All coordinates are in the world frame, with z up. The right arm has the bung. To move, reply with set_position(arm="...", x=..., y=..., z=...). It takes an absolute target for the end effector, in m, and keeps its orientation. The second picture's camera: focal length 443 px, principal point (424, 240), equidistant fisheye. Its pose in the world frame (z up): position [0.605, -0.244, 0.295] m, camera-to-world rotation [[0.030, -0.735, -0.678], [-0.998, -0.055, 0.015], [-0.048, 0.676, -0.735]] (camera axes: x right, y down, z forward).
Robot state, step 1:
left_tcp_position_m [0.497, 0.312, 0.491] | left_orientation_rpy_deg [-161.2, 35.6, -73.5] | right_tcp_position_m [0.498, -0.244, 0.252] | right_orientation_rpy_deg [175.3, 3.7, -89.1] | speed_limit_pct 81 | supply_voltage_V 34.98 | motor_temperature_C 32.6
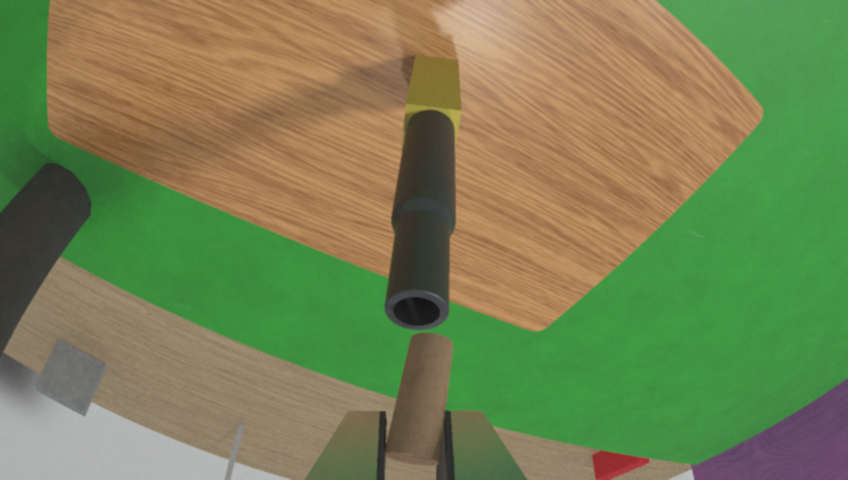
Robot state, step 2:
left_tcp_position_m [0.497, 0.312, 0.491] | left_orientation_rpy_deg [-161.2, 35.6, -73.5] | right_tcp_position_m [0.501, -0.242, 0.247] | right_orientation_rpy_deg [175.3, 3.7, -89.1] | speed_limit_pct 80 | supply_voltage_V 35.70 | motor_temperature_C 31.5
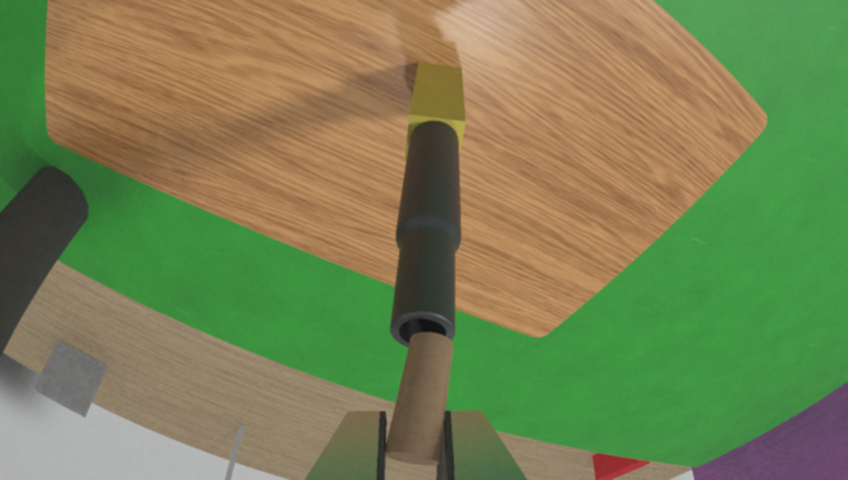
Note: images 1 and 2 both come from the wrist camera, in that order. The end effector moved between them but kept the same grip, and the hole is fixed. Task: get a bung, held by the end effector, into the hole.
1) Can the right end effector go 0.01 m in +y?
set_position(arm="right", x=0.501, y=-0.232, z=0.247)
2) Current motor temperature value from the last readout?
31.5 C
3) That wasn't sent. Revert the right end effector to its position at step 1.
set_position(arm="right", x=0.498, y=-0.244, z=0.252)
